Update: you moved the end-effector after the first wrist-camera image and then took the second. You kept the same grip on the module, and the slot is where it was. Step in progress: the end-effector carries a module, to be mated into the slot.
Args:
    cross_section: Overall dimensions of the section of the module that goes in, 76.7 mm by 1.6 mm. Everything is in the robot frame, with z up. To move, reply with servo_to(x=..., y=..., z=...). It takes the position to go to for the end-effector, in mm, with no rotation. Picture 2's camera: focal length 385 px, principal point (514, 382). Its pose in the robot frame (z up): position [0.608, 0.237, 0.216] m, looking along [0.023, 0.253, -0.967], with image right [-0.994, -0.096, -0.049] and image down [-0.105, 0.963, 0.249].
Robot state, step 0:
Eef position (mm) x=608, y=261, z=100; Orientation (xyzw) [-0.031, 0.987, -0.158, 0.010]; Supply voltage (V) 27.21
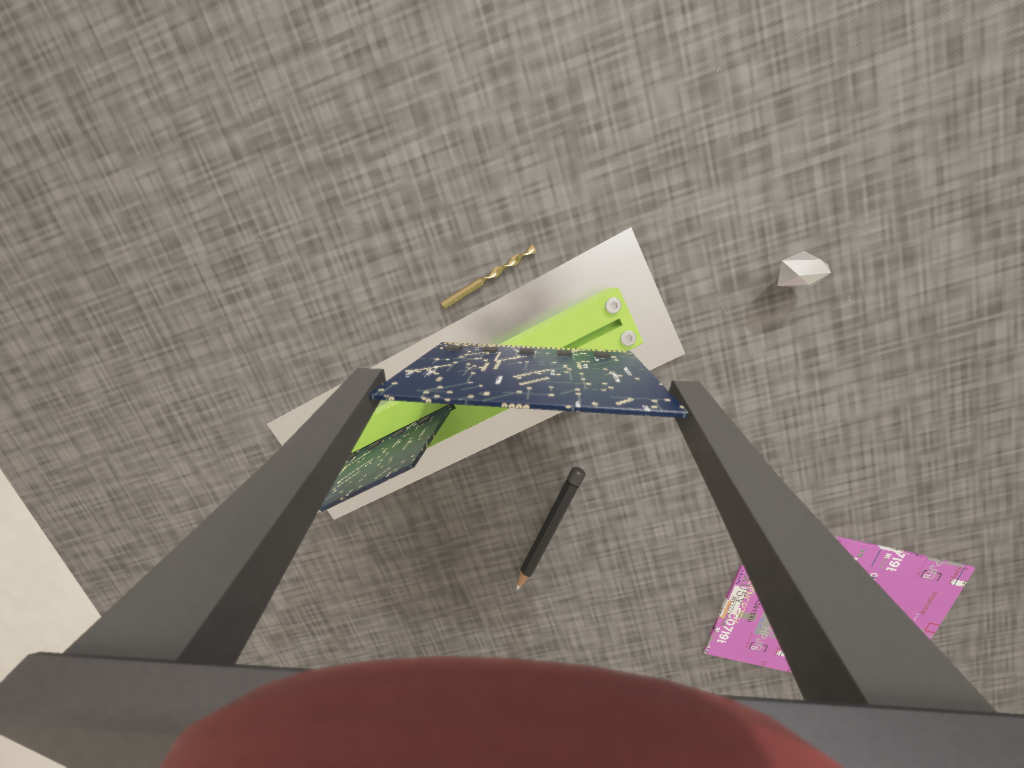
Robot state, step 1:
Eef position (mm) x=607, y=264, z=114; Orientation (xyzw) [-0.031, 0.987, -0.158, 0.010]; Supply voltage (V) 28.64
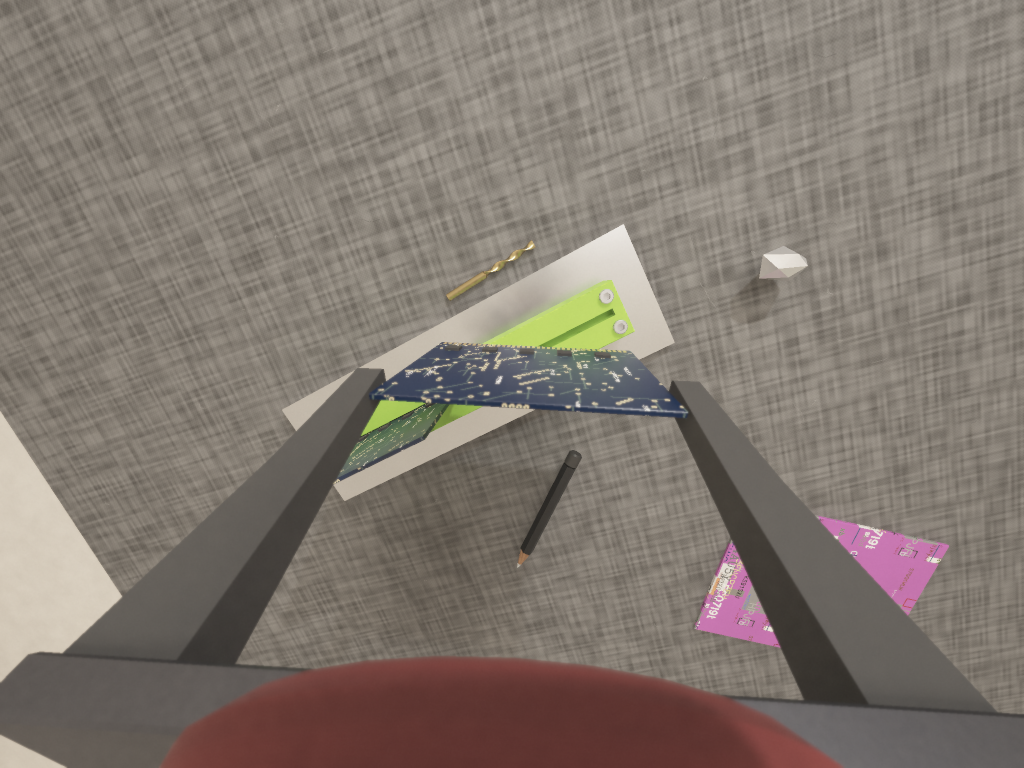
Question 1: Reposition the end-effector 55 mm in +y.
servo_to(x=607, y=319, z=114)
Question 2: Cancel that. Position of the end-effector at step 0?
x=608, y=261, z=100
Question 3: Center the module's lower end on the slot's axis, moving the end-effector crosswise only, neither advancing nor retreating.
servo_to(x=604, y=269, z=114)
